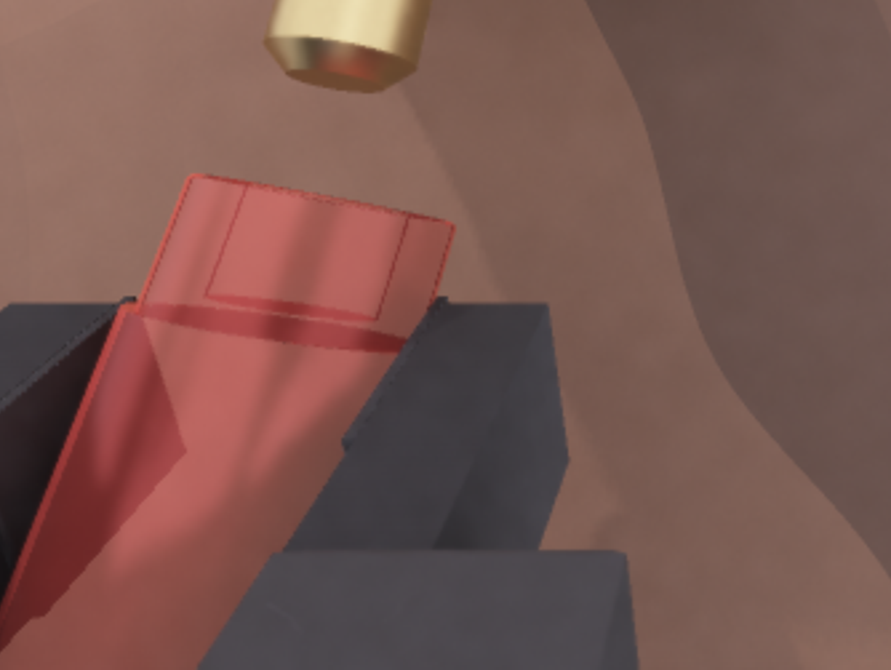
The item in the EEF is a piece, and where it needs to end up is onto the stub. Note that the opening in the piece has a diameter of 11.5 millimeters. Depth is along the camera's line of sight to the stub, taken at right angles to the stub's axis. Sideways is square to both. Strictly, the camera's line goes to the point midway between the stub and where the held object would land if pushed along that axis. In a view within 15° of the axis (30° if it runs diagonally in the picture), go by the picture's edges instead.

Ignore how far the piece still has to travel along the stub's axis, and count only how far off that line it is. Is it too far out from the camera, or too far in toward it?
Too far out from the camera, 3 mm.
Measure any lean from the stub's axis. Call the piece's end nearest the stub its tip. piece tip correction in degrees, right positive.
-5
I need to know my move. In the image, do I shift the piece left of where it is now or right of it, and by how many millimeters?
Left of it, 2 mm
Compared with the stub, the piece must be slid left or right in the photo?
Left
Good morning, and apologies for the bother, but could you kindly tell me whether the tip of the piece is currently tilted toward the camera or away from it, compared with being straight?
Toward
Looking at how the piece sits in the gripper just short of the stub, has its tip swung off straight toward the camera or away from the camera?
Its tip has swung 3° toward the camera.
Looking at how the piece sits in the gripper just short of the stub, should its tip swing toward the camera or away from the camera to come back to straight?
Its tip should swing 3° away from the camera.
